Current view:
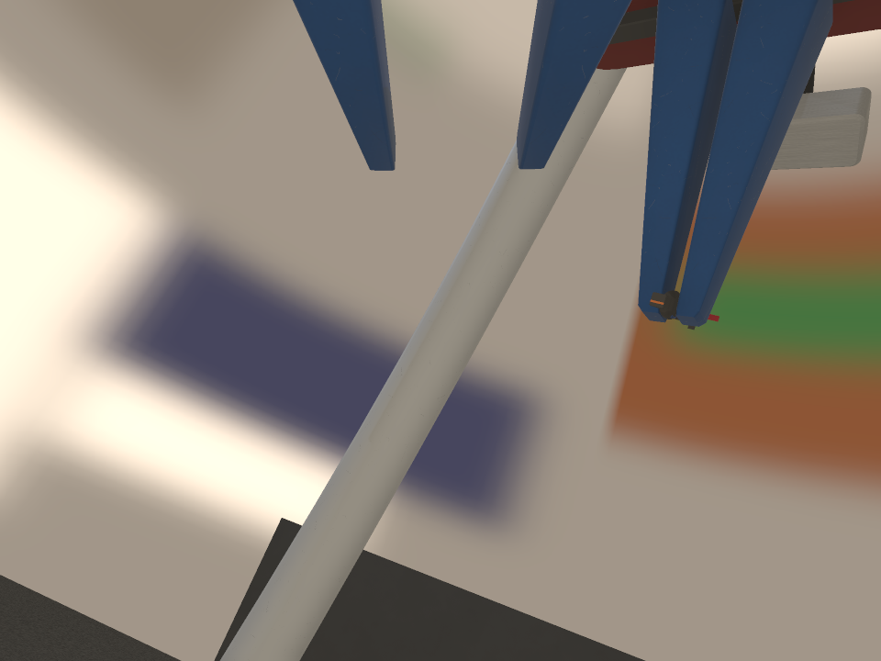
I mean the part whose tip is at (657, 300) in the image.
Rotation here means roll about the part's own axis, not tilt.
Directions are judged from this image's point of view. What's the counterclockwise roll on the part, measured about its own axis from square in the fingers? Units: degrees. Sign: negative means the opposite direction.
-8
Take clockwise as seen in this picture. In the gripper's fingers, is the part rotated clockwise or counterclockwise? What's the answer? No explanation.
Clockwise
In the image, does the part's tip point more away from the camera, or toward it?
Toward
